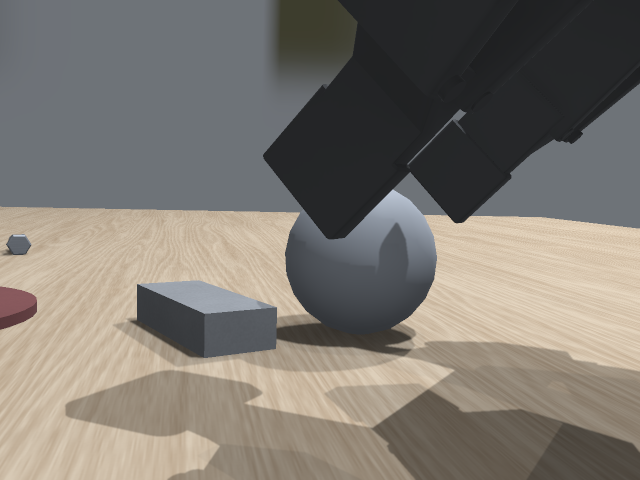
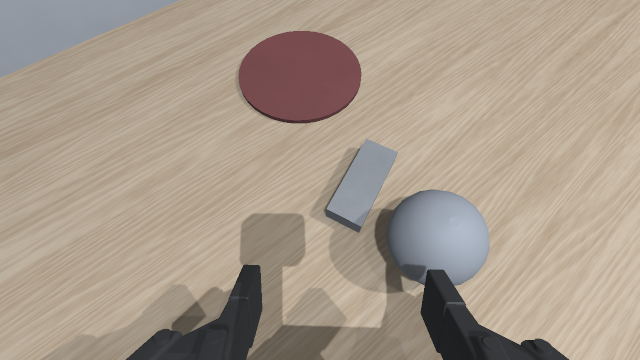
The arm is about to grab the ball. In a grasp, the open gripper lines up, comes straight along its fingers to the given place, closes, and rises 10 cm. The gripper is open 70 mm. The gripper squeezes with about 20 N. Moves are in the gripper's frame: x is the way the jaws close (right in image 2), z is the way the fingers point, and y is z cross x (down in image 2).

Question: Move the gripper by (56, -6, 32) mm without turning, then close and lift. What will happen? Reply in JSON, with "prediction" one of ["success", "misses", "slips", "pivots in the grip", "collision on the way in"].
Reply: {"prediction": "success"}
